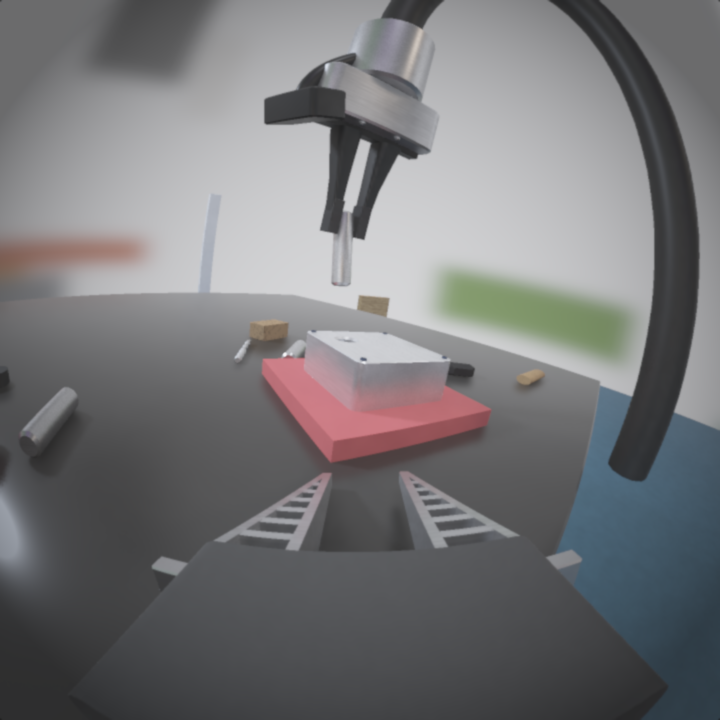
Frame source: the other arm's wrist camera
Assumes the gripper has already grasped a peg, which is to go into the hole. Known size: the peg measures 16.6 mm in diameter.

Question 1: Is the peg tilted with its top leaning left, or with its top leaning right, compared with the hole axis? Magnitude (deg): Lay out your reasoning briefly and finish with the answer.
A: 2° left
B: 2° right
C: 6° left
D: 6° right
Lower end at x=340, y=285
50 mm back along its center line: x=343, y=227
If it were straight, that would be at x=349, y=226
The difference has a component of 5.9 px left
At about 1.21 px/mm, that's 5.9 / 1.21 = 4.9 mm
Its top leans asin(4.9 / 50) = 6° that way, so its lower end points right
=> C

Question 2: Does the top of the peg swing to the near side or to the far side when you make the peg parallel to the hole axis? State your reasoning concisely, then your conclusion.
If it were straight, the peg would be seen about 88° from end-on
It's seen about 95° from end-on
Its top leans 95 - 88 = 7° to the far side, so its lower end points to the near side
=> Near side
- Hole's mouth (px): x=347, y=339
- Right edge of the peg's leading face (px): x=348, y=285

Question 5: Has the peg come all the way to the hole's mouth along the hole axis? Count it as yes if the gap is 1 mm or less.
No
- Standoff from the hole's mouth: 40.7 mm
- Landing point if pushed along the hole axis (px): x=334, y=333
